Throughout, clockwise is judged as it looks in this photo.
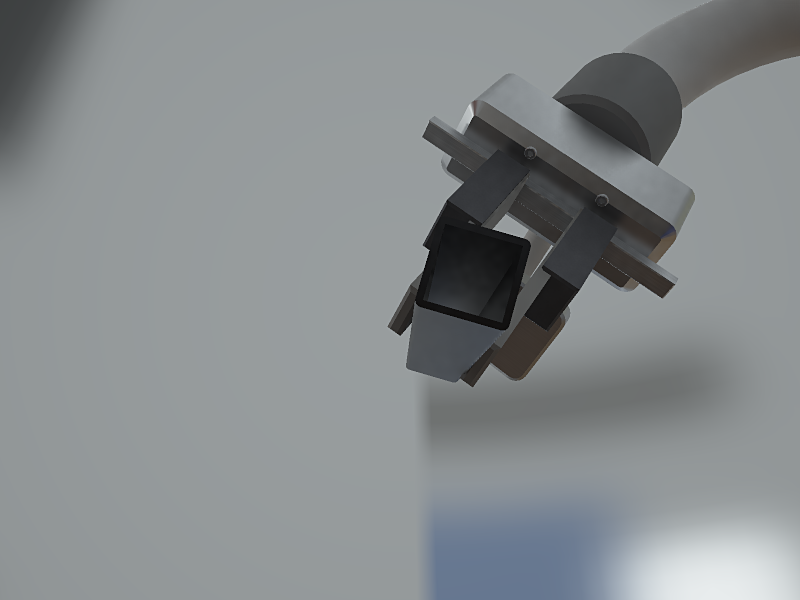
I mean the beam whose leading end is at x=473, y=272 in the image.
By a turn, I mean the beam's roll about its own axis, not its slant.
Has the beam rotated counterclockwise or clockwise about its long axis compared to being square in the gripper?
counterclockwise
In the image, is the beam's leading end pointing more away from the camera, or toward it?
toward
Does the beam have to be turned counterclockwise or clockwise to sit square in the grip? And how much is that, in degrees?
19 deg clockwise
